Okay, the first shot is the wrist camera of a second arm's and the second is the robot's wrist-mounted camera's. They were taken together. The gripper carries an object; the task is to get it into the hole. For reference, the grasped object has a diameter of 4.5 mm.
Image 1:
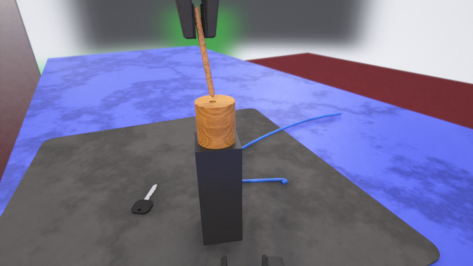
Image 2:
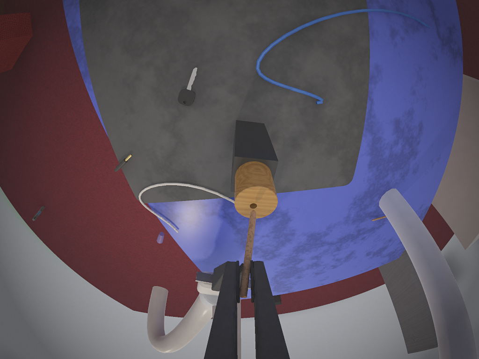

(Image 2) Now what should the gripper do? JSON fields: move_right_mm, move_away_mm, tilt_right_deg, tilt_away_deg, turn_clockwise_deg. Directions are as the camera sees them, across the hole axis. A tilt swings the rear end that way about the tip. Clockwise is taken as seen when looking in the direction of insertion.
{"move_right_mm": 0.1, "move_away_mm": -0.8, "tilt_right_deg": 8, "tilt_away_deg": -2, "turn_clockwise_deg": 0}
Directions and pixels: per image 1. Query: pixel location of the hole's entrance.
x=212, y=101
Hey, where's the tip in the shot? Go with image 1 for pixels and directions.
x=212, y=97
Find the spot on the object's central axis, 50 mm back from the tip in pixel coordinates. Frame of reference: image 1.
x=199, y=31
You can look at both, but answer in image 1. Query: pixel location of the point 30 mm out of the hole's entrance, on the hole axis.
x=210, y=63
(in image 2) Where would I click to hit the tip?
x=253, y=210
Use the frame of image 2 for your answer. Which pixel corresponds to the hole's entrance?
x=253, y=206
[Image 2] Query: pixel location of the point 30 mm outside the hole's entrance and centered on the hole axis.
x=256, y=237
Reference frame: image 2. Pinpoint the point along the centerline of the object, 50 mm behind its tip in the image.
x=246, y=272
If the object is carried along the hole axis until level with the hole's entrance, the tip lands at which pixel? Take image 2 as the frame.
x=253, y=206
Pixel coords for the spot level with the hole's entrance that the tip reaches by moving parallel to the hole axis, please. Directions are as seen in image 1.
x=212, y=101
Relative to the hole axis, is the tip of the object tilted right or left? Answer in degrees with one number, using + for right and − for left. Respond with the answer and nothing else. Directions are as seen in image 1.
7.4
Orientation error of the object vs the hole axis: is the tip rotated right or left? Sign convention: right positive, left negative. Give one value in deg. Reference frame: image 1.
7.4
